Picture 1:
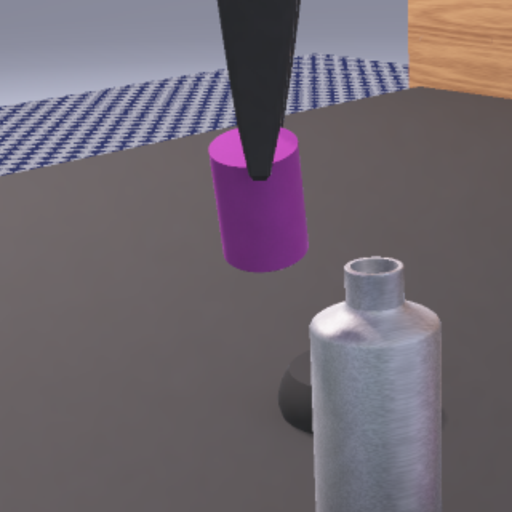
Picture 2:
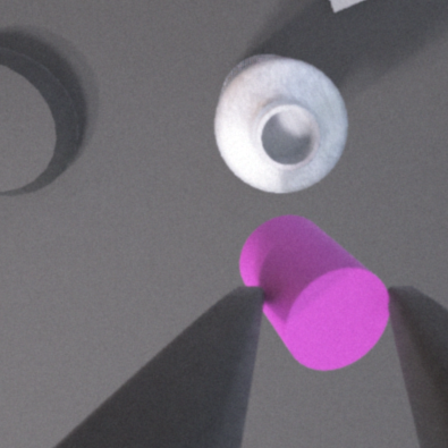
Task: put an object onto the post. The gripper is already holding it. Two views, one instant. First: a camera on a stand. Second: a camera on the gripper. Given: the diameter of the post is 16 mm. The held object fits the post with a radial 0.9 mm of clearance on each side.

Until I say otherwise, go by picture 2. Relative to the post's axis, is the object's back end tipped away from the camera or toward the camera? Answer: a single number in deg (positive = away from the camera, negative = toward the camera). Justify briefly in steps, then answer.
Leading end at [284, 258]
30 mm back along its center line: [336, 316]
If it were straight, that would be at [297, 314]
The difference has a component of 17.5 px away from the camera
At about 4.49 px/mm, that's 17.5 / 4.49 = 3.9 mm
Its back end leans asin(3.9 / 30) = 7° that way, so its leading end points toward the camera
=> 7
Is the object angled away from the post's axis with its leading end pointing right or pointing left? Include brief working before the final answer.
Leading end at [284, 258]
30 mm back along its center line: [336, 316]
If it were straight, that would be at [297, 314]
The difference has a component of 35.6 px right
At about 5.08 px/mm, that's 35.6 / 5.08 = 7.0 mm
Its back end leans asin(7.0 / 30) = 13° that way, so its leading end points left
=> left
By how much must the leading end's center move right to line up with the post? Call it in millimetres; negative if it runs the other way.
10.6
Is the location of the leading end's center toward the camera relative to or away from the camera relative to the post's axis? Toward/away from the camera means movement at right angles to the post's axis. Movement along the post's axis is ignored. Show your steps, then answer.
Picture 2: leading end at [284, 258], post at [288, 138]
Picture 1: leading end at [266, 249], post at [374, 265]
Let g be the gap along the axis, d the offset away from picture 2's camera, and s the offset to the right in picture 2
s ≈ -10.6 mm
In picture 2 it looks 24.3 mm out along the axis: 0.18 g + 0.96 d + 0.22 s = 24.3
In picture 1 it looks 4.9 mm out along the axis: 0.95 g - 0.1 d - 0.29 s = 4.9
Solving: g = 4.7 mm, d = 26.9 mm
=> away
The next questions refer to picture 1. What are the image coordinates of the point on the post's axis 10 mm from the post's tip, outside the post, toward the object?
[373, 230]
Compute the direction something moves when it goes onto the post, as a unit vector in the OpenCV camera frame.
[0.01, 0.96, 0.27]
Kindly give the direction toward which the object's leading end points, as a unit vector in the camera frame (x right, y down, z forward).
[0.04, 0.86, 0.51]
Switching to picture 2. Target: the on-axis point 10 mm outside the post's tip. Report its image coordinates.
[292, 145]
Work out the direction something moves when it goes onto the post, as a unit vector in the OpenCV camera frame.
[-0.14, -0.32, 0.94]
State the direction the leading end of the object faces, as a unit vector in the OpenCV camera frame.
[-0.39, -0.35, 0.85]
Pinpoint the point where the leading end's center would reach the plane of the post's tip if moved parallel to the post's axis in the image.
[282, 251]
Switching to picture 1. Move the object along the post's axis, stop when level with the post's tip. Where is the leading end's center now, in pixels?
[267, 266]
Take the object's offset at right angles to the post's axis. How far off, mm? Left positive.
28.7 mm
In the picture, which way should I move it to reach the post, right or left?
right
